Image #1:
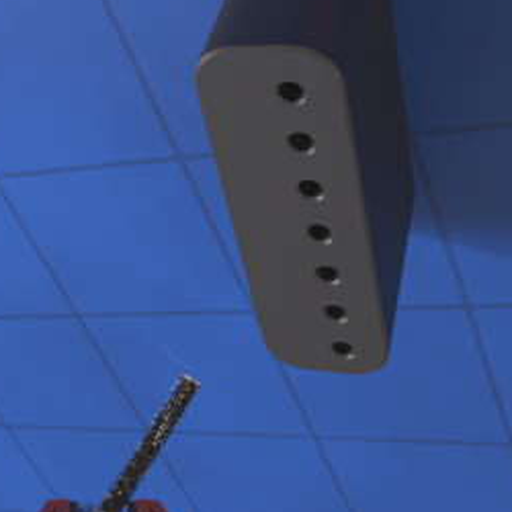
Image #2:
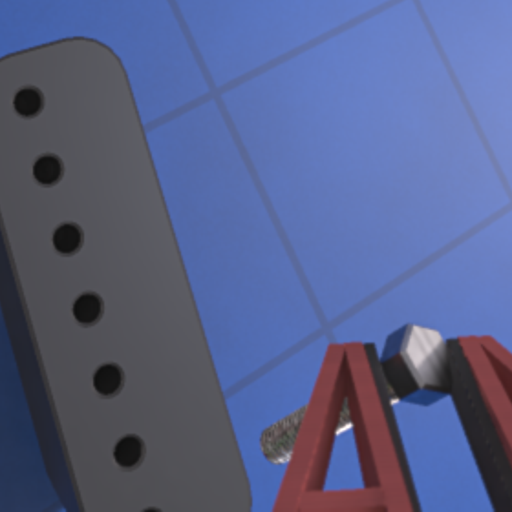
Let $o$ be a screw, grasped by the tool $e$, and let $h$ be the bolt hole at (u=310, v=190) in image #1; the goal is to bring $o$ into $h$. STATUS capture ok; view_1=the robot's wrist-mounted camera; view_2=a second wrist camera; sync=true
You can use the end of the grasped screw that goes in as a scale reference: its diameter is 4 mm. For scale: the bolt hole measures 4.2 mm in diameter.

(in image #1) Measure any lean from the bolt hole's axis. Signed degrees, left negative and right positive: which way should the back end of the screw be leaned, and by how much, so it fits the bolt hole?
+16°
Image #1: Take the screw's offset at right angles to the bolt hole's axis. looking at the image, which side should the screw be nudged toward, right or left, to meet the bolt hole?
right
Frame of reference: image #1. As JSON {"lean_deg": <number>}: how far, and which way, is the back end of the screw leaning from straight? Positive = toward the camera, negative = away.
{"lean_deg": -30}
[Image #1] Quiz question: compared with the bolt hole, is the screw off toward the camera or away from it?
Away from it
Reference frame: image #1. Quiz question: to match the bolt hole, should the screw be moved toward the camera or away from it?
Toward it
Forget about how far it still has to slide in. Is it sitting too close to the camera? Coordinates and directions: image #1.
No
